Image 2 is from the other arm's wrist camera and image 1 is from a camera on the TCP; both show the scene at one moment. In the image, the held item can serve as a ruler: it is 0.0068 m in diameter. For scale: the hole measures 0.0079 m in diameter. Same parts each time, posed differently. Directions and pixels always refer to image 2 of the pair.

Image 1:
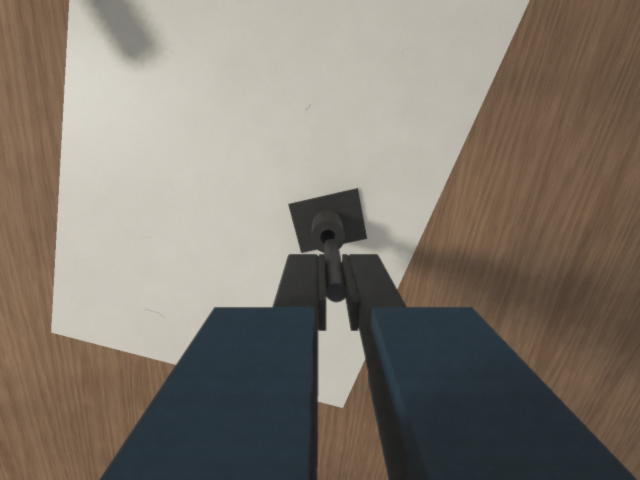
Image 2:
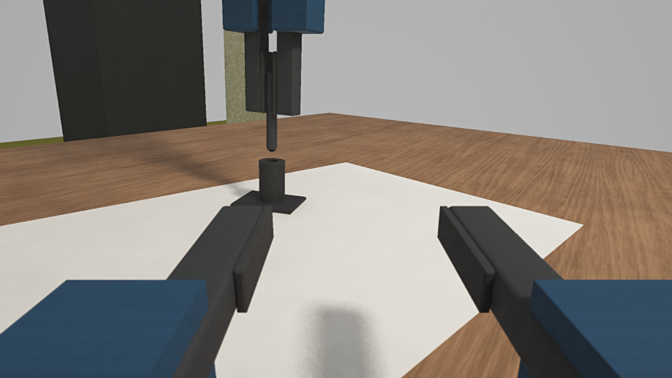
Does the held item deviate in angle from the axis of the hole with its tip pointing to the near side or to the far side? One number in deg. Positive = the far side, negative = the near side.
0.0
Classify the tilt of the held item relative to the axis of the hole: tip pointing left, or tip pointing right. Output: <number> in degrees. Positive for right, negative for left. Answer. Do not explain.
0.0
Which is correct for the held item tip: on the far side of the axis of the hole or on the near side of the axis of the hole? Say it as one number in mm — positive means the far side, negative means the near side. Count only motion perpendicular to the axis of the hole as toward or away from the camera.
1.9
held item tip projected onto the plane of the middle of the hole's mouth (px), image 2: (271, 160)
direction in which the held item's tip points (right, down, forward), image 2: [-0.05, 0.96, 0.28]

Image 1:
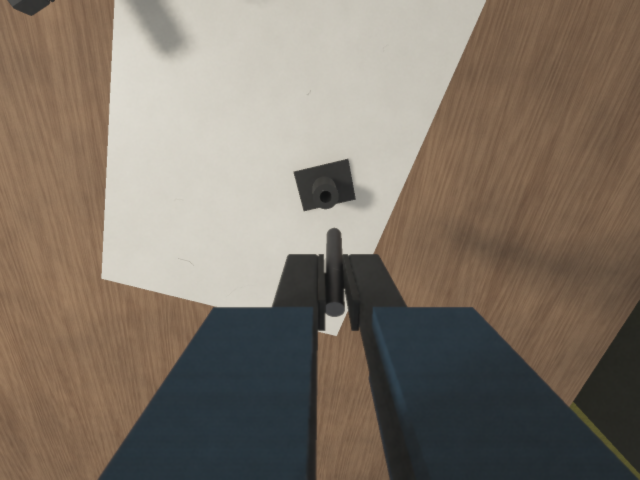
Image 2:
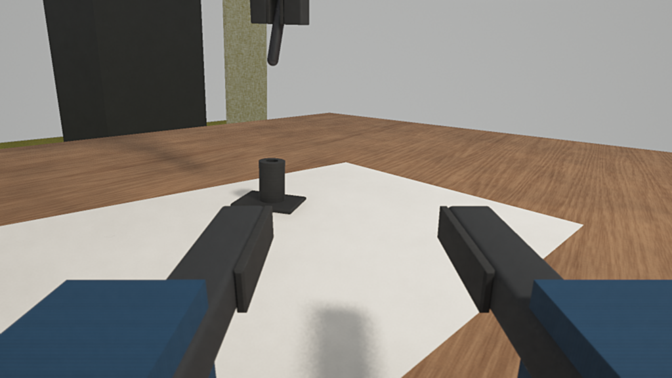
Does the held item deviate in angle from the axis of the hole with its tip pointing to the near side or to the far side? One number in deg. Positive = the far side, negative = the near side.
-6.1
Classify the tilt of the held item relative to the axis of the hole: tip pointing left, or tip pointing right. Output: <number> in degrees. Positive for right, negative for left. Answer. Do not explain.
-9.0
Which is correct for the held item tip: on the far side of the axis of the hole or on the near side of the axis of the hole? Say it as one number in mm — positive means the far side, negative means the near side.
1.7
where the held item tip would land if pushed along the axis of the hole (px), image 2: (271, 160)
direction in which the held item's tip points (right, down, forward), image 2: [-0.18, 0.97, 0.15]

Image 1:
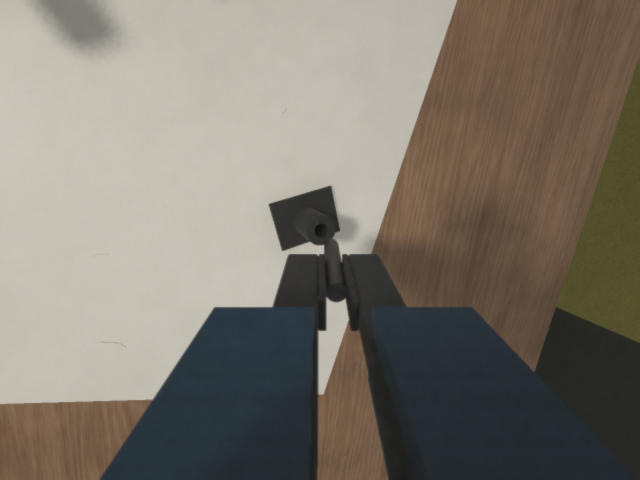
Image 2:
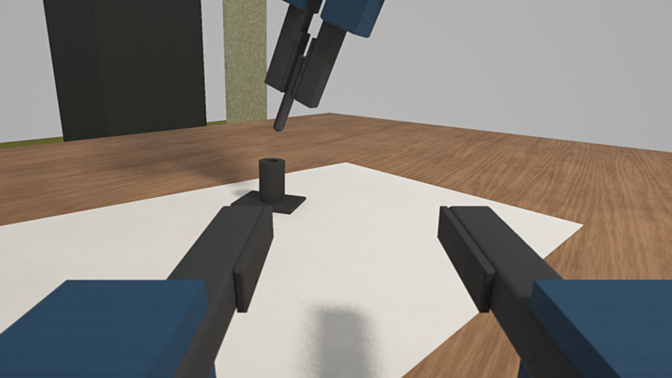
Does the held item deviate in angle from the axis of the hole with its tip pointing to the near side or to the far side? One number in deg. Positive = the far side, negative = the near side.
11.6
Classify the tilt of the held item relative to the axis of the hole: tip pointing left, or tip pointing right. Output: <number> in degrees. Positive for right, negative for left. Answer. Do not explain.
-18.0
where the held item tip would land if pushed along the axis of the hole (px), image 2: (276, 160)
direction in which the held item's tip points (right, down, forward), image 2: [-0.38, 0.84, 0.40]

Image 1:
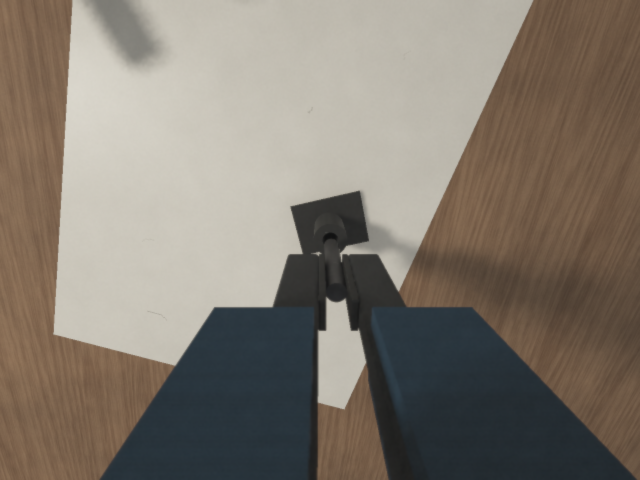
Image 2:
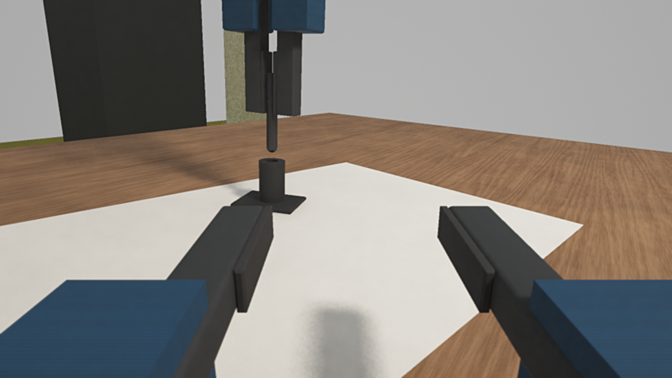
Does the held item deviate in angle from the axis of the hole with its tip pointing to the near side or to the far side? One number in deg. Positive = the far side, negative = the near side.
0.0
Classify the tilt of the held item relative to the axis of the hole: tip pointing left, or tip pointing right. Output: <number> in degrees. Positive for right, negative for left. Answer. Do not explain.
0.0
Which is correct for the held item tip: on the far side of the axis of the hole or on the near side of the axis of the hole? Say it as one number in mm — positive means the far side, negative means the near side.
0.0
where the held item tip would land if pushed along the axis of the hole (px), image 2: (272, 160)
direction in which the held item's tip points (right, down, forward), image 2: [-0.05, 0.96, 0.28]

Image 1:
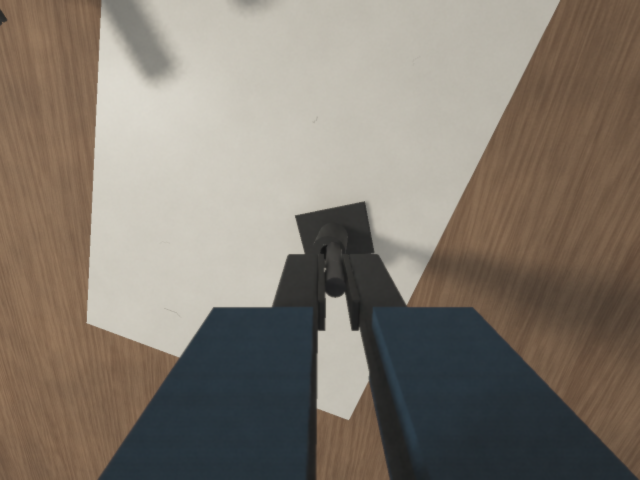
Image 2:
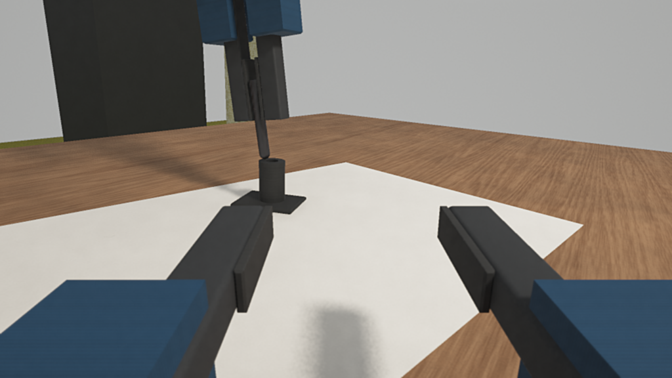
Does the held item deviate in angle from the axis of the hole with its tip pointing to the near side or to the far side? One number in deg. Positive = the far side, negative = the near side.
0.4
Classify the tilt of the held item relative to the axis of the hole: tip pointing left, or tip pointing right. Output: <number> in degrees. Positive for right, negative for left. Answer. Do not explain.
7.1
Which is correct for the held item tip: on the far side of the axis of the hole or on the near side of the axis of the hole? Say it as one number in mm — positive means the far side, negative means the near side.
-1.2
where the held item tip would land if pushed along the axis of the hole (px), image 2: (265, 161)
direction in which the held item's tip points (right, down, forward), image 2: [0.07, 0.95, 0.31]
